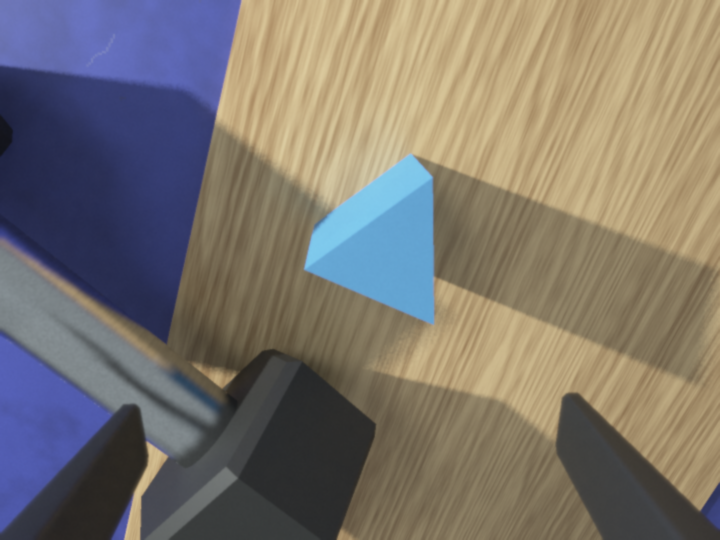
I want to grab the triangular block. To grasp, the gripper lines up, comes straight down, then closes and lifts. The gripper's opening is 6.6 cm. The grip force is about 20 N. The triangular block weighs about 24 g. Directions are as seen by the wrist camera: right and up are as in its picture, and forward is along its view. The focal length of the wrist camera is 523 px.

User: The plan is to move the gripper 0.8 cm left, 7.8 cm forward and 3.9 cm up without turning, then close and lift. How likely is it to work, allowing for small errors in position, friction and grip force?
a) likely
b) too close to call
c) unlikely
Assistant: a
